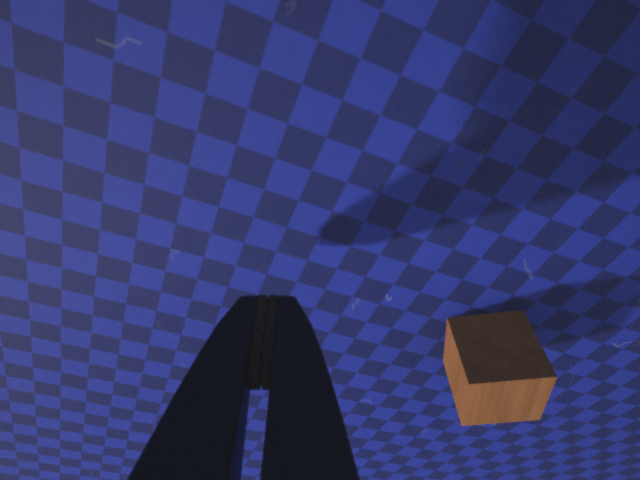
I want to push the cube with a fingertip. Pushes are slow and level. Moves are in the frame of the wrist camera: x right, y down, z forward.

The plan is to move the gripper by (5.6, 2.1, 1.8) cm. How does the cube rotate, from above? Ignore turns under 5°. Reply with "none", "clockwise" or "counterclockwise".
clockwise

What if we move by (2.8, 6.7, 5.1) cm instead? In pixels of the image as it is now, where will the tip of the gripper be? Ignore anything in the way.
(362, 462)

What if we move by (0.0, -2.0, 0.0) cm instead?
(268, 222)
